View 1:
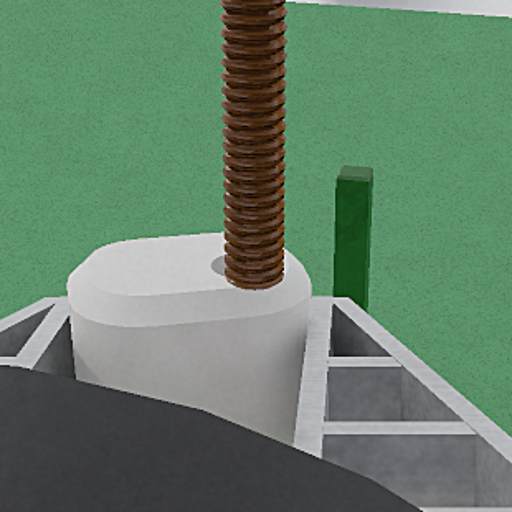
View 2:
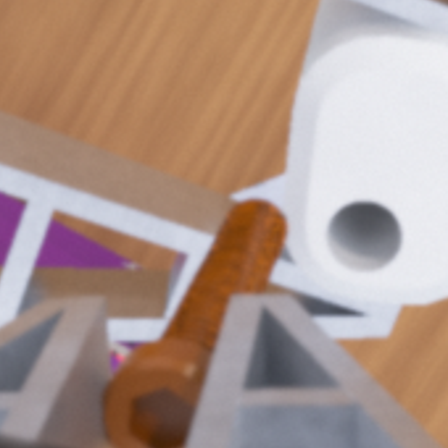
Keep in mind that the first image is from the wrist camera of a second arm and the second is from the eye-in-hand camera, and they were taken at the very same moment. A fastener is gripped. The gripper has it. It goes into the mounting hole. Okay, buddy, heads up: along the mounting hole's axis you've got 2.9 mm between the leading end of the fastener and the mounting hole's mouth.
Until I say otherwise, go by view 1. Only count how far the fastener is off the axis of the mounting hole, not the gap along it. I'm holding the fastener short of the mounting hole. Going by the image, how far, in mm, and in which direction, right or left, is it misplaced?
1.0 mm, right
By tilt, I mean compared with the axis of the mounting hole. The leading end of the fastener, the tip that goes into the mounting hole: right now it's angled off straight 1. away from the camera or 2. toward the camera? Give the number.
1
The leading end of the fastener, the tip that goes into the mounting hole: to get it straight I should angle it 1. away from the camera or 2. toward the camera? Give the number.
2
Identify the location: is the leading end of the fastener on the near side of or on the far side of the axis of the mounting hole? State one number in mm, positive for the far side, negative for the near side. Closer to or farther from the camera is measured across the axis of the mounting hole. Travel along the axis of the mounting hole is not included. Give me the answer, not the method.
-9.8
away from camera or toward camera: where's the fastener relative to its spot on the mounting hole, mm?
toward camera, 9.8 mm
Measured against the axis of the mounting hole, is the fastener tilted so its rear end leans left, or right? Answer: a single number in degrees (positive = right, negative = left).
1
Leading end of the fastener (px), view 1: x=254, y=277
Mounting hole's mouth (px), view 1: x=244, y=264
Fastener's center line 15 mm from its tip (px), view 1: x=254, y=132
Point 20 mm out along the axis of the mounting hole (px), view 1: x=239, y=78
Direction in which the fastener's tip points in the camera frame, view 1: [-0.04, 0.86, 0.51]
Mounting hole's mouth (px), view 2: x=364, y=236
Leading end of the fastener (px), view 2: x=257, y=226
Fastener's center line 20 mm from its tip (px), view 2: x=219, y=303
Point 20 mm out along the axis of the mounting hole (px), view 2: x=357, y=314
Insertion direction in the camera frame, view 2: [0.00, -0.36, 0.93]
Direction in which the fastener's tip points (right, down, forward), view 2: [0.07, -0.36, 0.93]
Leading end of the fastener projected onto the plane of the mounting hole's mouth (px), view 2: x=259, y=217
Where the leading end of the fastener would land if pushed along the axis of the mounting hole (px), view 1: x=255, y=303
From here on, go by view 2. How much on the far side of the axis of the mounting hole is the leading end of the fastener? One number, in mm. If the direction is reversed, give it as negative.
-0.2
